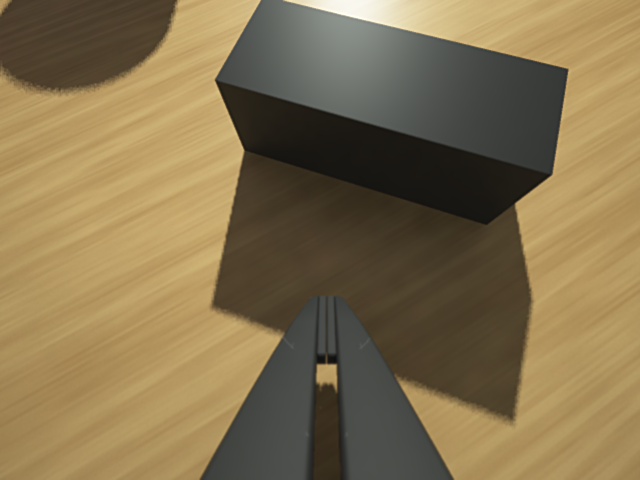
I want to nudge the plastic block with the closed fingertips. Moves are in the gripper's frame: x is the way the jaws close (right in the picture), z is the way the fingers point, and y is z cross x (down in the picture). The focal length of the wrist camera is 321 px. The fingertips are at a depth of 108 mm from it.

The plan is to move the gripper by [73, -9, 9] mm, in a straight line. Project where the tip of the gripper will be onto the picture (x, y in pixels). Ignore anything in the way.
[538, 264]

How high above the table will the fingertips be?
16 mm

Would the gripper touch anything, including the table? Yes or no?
No

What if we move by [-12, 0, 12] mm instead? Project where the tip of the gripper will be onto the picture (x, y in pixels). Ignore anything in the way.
[293, 280]

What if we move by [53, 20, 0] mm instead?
[473, 345]

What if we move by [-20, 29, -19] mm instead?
[265, 409]
